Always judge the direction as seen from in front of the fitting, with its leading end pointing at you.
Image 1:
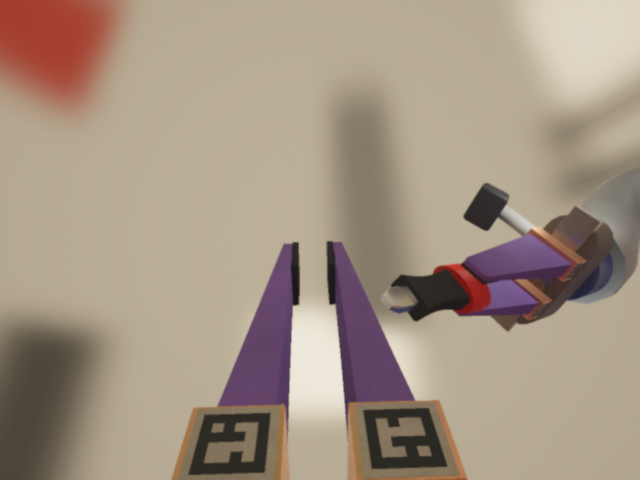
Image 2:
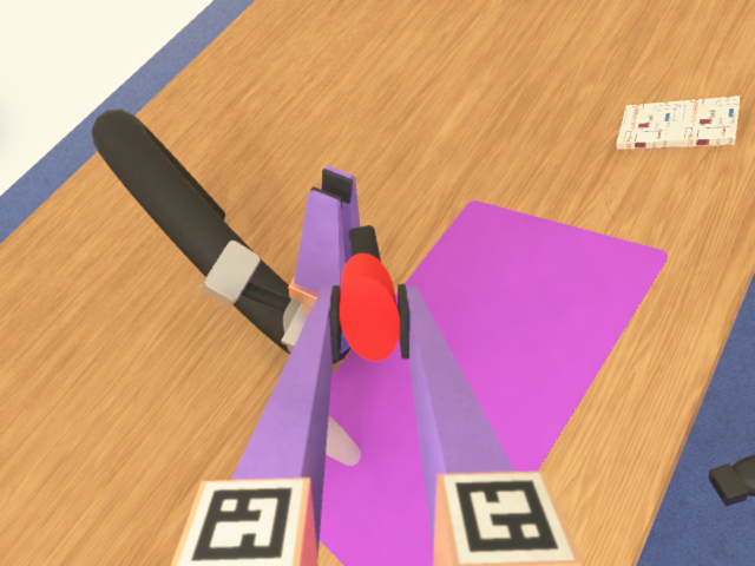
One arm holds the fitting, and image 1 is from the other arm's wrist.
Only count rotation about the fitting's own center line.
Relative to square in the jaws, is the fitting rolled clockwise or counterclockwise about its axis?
clockwise
